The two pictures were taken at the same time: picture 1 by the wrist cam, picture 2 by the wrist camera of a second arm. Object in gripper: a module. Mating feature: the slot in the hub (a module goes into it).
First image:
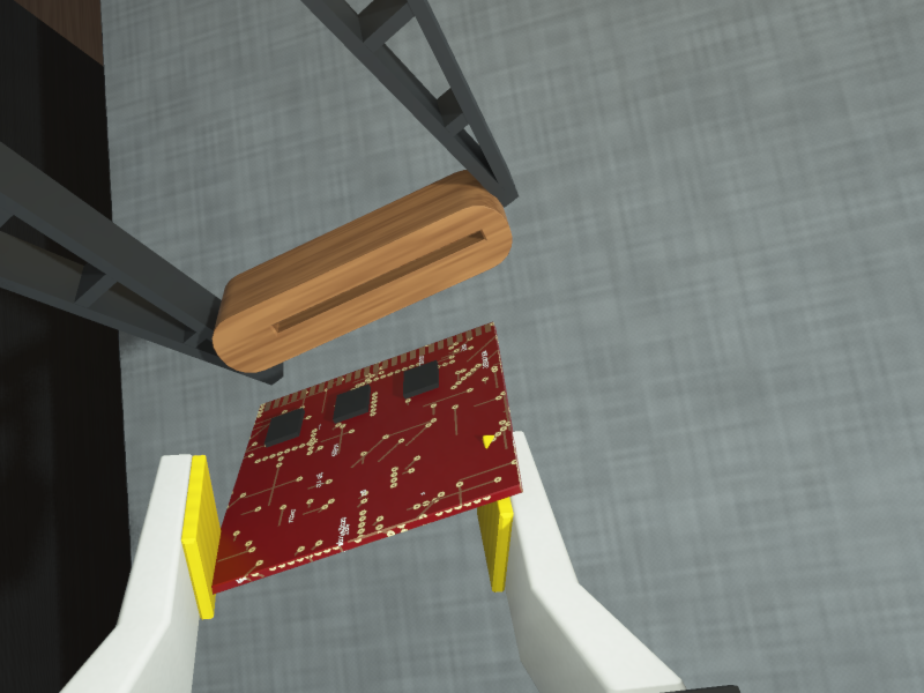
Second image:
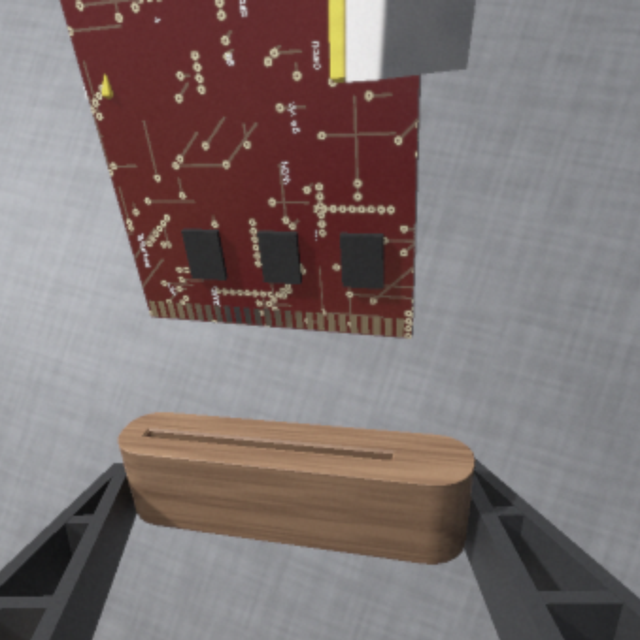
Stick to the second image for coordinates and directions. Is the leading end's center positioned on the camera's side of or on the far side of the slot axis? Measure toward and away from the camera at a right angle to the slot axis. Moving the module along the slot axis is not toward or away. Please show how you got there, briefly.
The second image: leading end at (272, 325), slot at (262, 443)
The first image: leading end at (376, 366), slot at (376, 284)
Let g be the gap along the axis, d the offset away from the second image's camera, and s the offset to the right in the second image
s ≈ 4.4 mm
In the second image it looks 21.6 mm out along the axis: 0.82 g + 0.57 d - 0.01 s = 21.6
In the first image it looks -0.6 mm across the axis (right is positive): 0.71 d - 0.7 s = -0.6
Solving: g = 24.0 mm, d = 3.5 mm
Answer: Far side
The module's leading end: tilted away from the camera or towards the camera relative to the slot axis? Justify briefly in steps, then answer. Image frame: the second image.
If it were straight, the module would be seen about 65° from end-on
It's seen about 58° from end-on
Its tail end leans 65 - 58 = 7° towards the camera, so its leading end points away from the camera
Answer: Away
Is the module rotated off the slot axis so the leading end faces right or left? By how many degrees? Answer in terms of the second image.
Right, 3°
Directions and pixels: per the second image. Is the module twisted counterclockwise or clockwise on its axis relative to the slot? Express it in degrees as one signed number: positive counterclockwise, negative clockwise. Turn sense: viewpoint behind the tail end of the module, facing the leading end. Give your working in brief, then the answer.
Across its leading end, its midline runs from (155, 315) to (408, 336)
Matched to the slot, that would run from (151, 321) to (410, 330)
So it's rolled about 4° clockwise
Answer: -4
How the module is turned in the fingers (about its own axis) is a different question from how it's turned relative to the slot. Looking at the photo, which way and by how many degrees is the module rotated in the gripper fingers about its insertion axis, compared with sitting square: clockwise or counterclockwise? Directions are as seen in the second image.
counterclockwise, 21°
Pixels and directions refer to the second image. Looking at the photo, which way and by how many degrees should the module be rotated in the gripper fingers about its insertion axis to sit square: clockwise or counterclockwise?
clockwise, 21°
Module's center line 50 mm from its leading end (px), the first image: (360, 519)
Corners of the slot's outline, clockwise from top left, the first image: (272, 326), (480, 231), (484, 240), (277, 334)
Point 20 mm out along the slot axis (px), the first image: (378, 333)
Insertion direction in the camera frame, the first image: [-0.10, -0.56, 0.83]
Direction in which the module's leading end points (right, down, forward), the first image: [-0.04, -0.45, 0.89]
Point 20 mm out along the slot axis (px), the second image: (252, 355)
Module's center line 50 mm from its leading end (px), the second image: (227, 10)
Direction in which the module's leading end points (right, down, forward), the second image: [0.15, 0.72, 0.67]
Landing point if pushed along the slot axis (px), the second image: (282, 431)
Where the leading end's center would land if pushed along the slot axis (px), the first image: (374, 305)
